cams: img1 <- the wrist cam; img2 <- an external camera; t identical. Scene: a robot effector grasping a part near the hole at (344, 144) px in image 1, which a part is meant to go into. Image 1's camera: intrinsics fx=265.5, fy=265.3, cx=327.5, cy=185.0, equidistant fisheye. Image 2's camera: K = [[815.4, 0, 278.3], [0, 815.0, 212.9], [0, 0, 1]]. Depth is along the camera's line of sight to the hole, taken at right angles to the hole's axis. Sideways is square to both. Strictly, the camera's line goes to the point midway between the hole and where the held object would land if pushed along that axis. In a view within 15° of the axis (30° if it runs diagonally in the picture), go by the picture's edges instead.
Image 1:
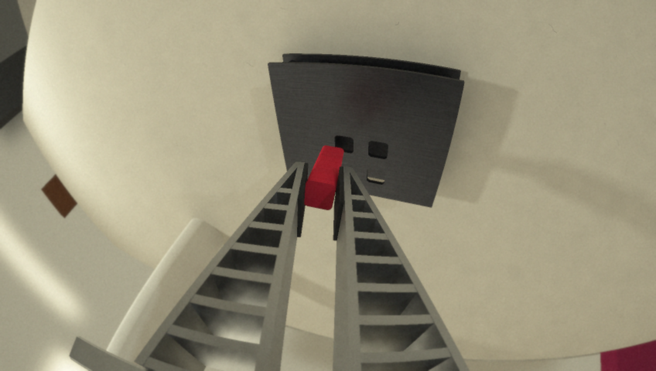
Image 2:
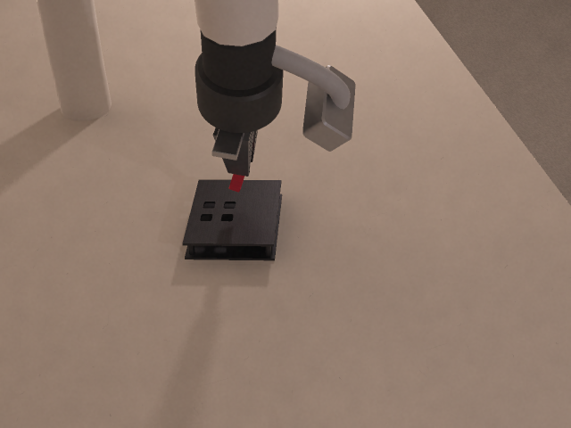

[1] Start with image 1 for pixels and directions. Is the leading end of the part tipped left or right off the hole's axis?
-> left
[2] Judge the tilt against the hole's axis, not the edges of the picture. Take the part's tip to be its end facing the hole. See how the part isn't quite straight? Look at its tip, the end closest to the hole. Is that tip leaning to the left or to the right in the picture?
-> Left
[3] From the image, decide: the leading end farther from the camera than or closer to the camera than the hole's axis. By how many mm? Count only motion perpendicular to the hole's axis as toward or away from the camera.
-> closer, 6 mm
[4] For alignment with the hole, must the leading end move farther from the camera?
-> yes
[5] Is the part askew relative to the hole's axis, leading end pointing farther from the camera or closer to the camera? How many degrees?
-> farther, 21°
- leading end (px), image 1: (331, 156)
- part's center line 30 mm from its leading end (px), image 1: (321, 187)
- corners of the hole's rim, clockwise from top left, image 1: (334, 134), (353, 137), (353, 153), (335, 150)
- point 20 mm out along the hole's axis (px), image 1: (331, 168)
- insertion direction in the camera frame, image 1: [0.33, -0.66, 0.67]
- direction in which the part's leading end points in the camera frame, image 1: [0.13, -0.44, 0.89]
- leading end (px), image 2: (235, 186)
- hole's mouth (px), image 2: (229, 204)
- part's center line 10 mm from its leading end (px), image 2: (237, 179)
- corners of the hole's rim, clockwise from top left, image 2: (224, 201), (236, 201), (234, 208), (223, 208)
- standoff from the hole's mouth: 19 mm
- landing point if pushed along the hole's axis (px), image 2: (237, 205)
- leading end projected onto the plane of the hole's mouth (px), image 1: (344, 133)
